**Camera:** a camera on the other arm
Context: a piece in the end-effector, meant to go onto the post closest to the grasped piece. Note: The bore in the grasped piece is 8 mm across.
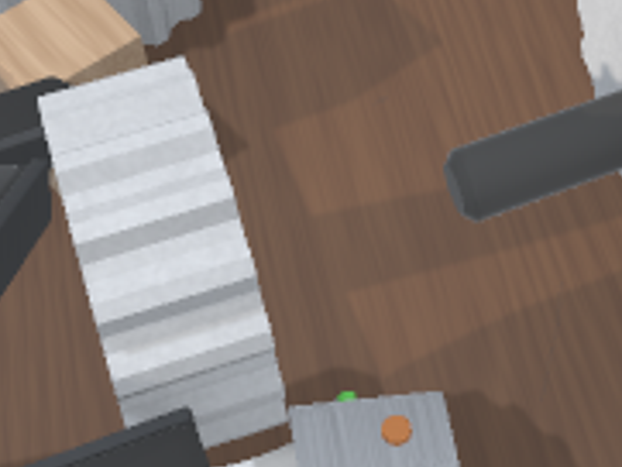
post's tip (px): [453, 189]
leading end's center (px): [232, 237]
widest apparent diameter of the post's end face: 54 px
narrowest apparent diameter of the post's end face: 10 px
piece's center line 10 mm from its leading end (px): [130, 268]
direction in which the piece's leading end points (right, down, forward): [0.94, -0.26, 0.21]
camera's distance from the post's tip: 19.4 cm
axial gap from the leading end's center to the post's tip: 22.5 mm
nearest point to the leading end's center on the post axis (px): [239, 266]
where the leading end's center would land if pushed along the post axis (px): [451, 160]
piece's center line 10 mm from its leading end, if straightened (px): [131, 273]
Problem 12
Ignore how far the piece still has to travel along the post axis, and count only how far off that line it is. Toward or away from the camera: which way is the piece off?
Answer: Toward the camera
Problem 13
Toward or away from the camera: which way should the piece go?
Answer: Away from the camera
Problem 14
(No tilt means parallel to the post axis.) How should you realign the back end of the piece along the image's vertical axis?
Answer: Tilt it down
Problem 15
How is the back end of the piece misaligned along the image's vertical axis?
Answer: Tilted up
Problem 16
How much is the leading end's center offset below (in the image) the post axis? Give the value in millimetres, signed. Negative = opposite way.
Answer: -2.8
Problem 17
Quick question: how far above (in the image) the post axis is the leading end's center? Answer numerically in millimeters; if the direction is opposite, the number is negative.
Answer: +2.8
